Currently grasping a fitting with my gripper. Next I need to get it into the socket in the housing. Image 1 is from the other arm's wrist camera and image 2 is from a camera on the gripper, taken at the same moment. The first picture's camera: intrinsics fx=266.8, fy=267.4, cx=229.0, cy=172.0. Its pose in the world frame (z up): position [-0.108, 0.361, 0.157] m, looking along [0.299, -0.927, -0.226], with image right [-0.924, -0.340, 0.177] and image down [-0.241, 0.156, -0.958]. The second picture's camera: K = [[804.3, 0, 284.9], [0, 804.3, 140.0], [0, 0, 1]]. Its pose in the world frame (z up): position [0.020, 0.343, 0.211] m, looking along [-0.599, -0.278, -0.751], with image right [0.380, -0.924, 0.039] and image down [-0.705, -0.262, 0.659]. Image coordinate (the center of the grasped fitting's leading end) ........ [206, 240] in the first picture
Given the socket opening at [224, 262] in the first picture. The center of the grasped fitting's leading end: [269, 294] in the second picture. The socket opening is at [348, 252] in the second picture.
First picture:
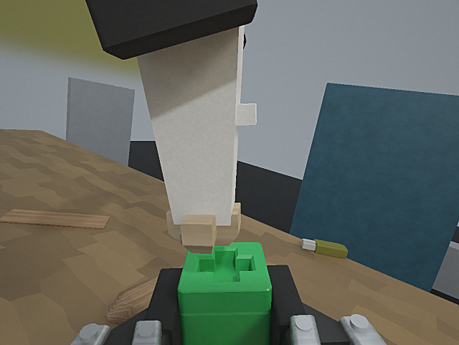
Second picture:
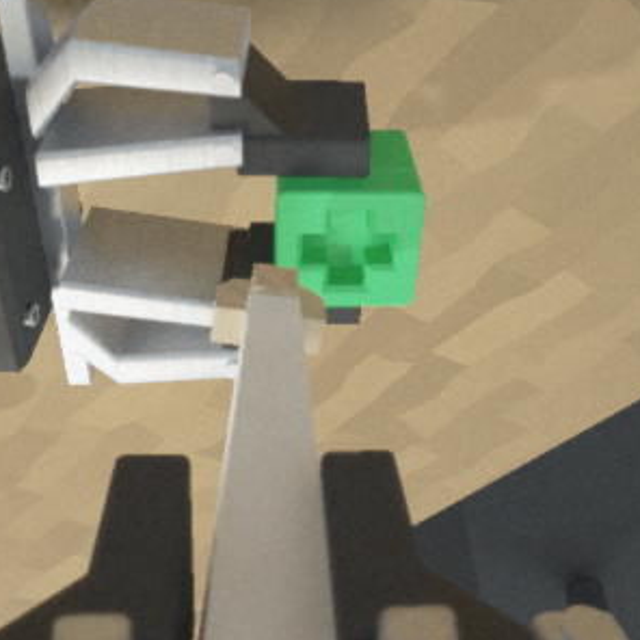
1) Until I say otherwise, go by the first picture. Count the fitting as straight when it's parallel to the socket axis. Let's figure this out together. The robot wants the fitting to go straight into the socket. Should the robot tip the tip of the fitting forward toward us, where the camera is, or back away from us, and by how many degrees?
Forward toward us, 2 degrees.
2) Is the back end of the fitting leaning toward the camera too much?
Yes
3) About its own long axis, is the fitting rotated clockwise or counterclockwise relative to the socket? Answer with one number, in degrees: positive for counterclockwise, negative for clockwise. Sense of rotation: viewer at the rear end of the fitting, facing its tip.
-8
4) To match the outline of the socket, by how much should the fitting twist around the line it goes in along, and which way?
Anticlockwise, 8°.
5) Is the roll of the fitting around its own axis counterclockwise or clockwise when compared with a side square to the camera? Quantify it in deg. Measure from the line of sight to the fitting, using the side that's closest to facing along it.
Clockwise, 14°
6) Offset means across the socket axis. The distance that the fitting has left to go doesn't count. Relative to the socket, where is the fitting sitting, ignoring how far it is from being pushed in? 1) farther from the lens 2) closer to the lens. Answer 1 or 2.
2
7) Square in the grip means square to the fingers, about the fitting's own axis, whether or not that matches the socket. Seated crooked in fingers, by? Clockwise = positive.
+8°
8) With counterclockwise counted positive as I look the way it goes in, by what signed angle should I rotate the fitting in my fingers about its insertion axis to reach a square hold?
8°
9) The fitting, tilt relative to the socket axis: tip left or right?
Right
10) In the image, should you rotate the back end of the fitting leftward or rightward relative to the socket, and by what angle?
Rightward, 2°
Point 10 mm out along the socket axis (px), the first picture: [224, 236]
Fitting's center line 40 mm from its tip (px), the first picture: [195, 86]
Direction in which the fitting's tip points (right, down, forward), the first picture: [0.04, 0.96, 0.28]
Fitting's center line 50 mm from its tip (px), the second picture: [259, 559]
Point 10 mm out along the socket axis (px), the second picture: [353, 285]
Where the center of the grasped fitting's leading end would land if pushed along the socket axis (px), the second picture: [268, 234]
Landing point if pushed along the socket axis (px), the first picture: [208, 294]
